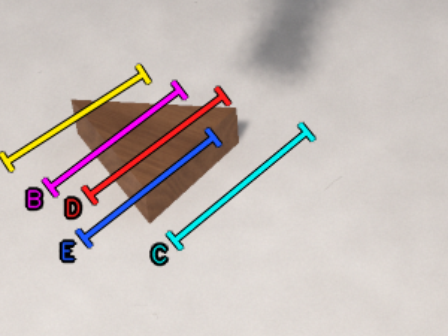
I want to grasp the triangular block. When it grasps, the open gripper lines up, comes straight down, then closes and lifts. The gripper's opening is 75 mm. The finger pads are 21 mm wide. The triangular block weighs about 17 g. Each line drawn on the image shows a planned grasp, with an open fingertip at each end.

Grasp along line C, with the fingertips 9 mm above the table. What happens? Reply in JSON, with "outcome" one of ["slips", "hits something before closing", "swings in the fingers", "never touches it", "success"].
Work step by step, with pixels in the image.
Open fingertips: [174, 240] and [306, 132]
Way in: clear.
Between the pads: nothing. They close 10 mm to the side of it.
Answer: {"outcome": "never touches it"}
